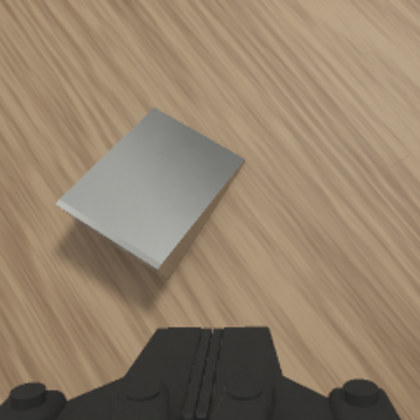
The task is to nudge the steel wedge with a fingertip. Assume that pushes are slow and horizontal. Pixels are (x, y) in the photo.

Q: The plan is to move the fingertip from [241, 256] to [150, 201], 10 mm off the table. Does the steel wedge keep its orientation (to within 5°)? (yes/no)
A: yes
